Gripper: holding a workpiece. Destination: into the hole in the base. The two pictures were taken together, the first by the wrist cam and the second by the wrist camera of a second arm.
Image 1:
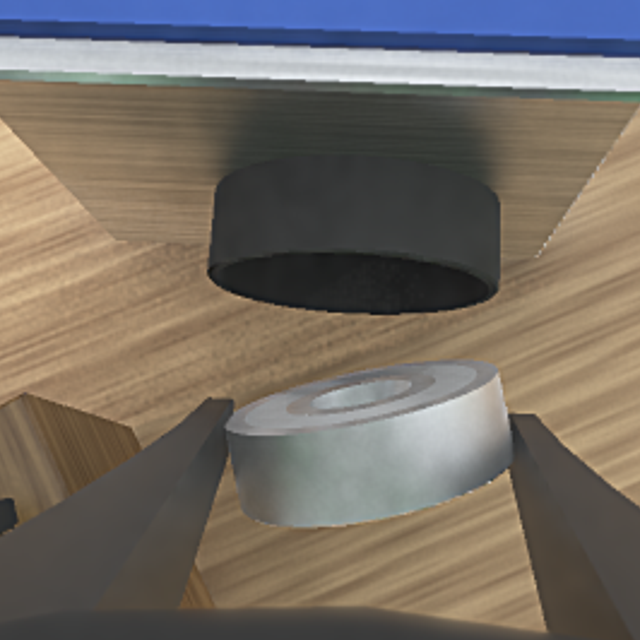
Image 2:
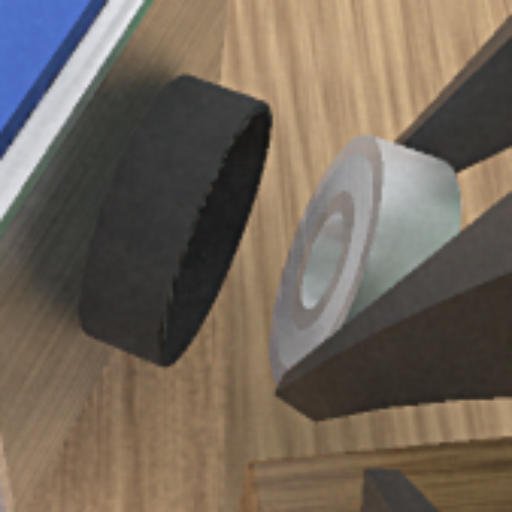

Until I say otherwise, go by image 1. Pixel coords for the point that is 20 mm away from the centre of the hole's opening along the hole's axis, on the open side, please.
[346, 418]
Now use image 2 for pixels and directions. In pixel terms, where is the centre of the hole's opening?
[219, 236]
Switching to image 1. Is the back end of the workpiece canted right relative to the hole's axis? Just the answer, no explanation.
Yes
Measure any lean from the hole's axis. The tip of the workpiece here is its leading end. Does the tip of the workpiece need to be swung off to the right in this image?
Yes.
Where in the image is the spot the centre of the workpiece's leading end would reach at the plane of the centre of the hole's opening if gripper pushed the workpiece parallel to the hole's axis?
[365, 286]
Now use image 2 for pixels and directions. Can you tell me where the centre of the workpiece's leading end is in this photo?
[322, 260]
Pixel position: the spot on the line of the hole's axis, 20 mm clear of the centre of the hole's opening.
[338, 283]
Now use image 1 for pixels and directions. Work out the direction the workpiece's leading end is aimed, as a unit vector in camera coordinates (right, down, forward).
[-0.20, -0.98, 0.00]
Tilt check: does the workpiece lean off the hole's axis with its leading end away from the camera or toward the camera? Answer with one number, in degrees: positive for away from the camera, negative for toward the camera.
-17
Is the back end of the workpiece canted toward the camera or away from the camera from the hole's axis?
Away
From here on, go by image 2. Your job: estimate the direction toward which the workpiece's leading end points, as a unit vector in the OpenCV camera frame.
[-0.94, -0.31, -0.12]
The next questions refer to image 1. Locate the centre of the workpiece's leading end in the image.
[360, 393]
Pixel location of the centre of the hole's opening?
[352, 287]
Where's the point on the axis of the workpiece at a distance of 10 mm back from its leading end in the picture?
[373, 459]
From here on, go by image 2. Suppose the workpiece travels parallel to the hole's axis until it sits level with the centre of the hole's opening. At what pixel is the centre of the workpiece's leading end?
[224, 223]
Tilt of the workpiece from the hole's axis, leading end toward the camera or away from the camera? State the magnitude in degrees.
Toward, 22°
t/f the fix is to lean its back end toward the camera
true
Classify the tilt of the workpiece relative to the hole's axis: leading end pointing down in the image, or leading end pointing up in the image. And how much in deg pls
Down, 2°
